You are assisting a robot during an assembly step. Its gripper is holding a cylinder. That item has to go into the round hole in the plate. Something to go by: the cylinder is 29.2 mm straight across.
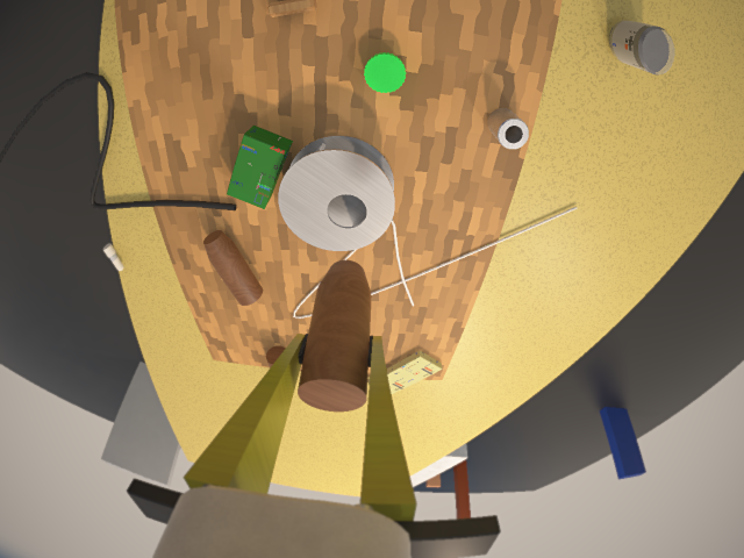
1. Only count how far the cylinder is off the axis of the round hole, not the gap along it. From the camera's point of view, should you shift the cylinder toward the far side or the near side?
The far side

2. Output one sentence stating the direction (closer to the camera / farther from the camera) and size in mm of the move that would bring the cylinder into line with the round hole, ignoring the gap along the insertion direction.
Move it 6 mm farther from the camera.

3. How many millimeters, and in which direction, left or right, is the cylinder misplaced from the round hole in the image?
6 mm, right

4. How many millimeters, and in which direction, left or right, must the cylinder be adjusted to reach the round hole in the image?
6 mm, left
